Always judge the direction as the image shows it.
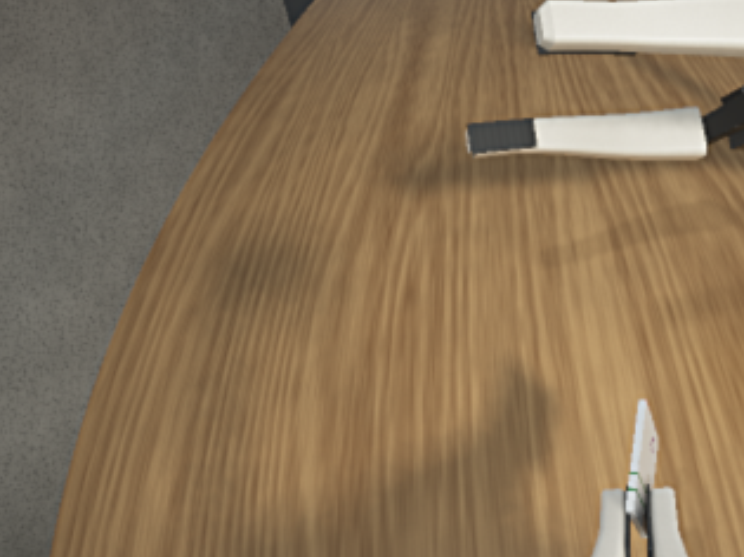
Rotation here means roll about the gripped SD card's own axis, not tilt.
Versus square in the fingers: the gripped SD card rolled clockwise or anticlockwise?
Anticlockwise
